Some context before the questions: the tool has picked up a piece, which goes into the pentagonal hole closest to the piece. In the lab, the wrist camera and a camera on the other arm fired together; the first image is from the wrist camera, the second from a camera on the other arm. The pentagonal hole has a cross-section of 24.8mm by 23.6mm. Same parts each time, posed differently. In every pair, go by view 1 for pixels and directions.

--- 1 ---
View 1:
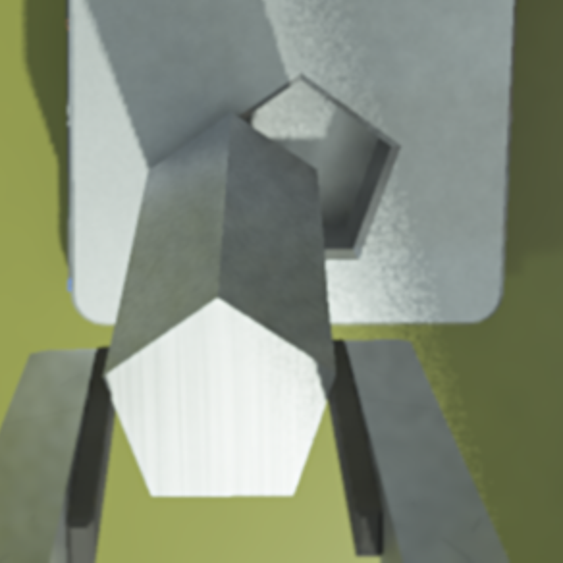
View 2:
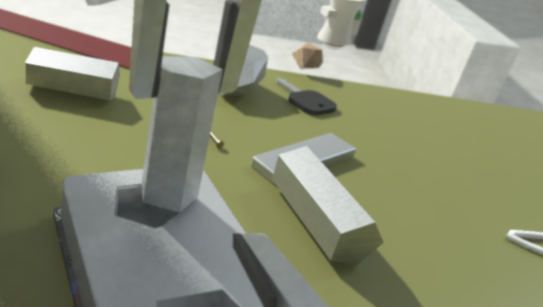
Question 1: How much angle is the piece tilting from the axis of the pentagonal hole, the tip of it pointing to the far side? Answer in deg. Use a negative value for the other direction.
-4

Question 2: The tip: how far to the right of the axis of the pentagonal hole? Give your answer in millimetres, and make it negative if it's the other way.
-9

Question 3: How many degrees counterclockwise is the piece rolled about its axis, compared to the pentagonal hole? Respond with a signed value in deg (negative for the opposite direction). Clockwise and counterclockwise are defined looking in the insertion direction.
2

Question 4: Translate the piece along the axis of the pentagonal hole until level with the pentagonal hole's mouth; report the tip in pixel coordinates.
[232, 193]

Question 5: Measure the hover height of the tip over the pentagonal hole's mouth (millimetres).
1 mm

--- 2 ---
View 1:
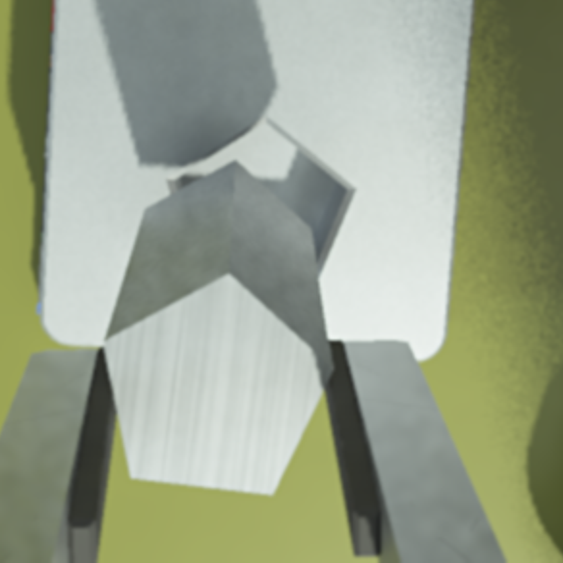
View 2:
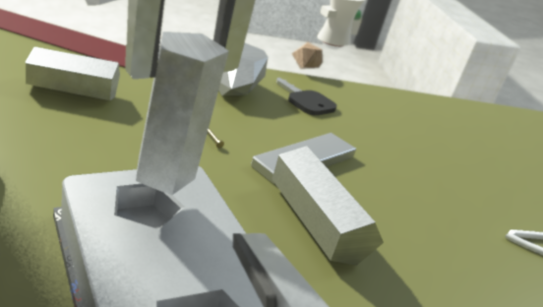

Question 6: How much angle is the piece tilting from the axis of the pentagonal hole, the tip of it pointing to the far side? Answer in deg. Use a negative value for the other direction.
3

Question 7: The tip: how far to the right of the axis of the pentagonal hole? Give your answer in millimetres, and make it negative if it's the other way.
-5

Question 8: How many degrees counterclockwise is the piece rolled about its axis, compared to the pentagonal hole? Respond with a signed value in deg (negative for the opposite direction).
-4

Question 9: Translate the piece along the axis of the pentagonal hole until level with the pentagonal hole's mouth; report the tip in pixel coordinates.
[223, 217]

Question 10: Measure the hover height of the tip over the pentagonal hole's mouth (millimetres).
12 mm

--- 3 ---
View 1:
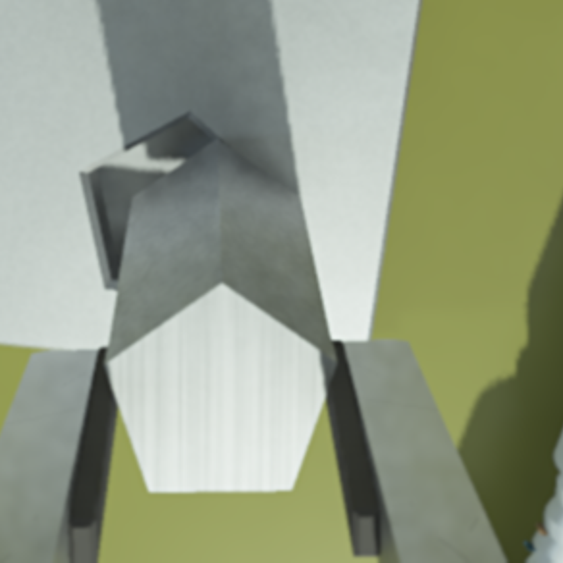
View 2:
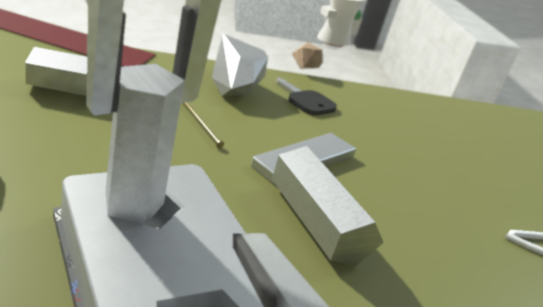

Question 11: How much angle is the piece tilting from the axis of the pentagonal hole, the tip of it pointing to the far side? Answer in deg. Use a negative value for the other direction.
1

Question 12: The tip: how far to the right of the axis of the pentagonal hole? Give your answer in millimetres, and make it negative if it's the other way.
5

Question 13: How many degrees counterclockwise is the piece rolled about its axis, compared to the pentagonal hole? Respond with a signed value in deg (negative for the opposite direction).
7

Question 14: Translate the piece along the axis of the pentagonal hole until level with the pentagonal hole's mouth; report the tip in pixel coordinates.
[216, 223]

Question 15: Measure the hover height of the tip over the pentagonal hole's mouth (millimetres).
0 mm

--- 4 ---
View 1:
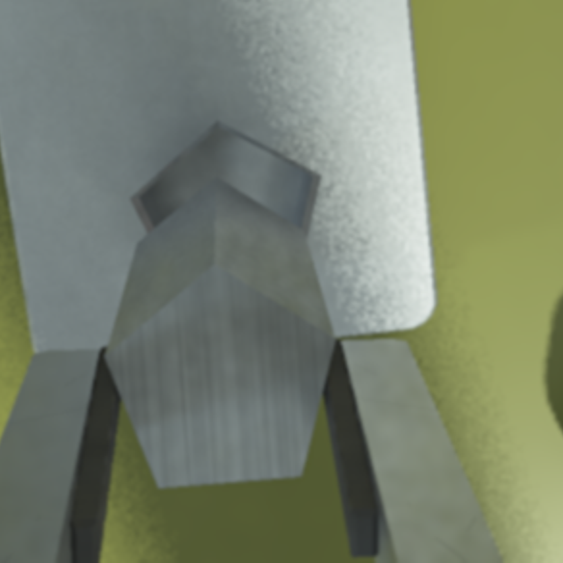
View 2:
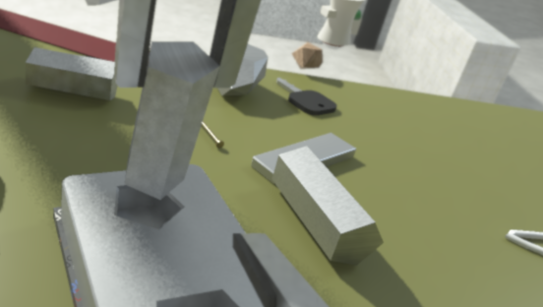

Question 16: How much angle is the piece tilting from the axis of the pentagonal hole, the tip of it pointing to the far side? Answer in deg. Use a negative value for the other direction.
12

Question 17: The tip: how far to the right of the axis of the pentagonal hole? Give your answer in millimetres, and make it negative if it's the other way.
-1

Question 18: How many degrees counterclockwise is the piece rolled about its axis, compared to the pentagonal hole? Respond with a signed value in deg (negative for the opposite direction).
-3

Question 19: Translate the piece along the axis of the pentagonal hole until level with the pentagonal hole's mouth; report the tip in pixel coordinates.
[221, 229]

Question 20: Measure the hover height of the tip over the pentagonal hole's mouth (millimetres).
12 mm
